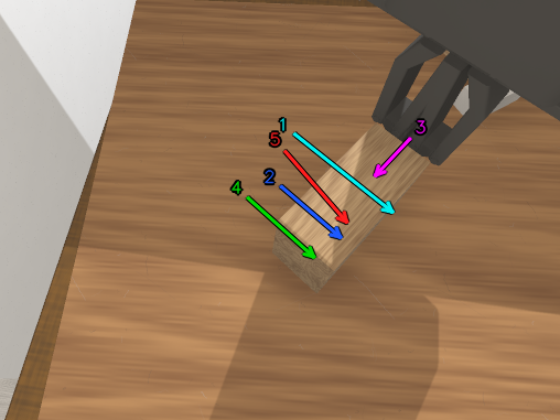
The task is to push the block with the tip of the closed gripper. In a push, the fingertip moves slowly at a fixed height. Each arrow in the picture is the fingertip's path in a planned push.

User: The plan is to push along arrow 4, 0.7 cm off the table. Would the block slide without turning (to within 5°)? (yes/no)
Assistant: no
